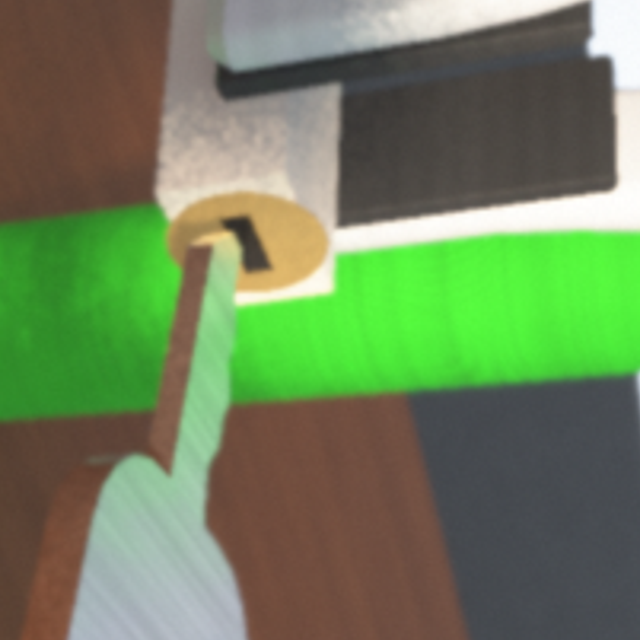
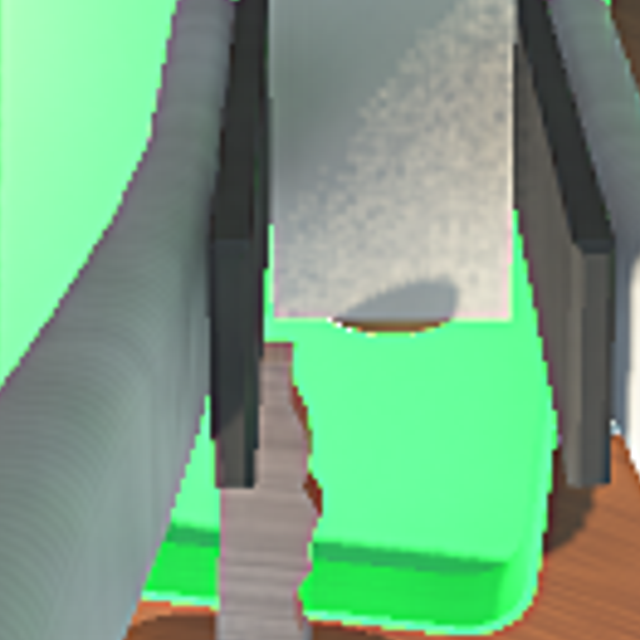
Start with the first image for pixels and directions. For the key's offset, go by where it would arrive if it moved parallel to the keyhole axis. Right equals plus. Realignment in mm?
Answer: 2 mm

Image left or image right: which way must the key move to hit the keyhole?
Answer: Image right

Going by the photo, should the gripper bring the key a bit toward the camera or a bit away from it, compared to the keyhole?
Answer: A bit away from the camera, 7 mm.

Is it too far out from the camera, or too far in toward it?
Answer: Too far in toward the camera, 7 mm.

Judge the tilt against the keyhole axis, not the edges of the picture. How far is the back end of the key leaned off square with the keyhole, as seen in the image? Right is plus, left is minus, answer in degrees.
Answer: -5.1°

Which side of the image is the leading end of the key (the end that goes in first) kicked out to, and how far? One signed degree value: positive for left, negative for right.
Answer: -5.1°
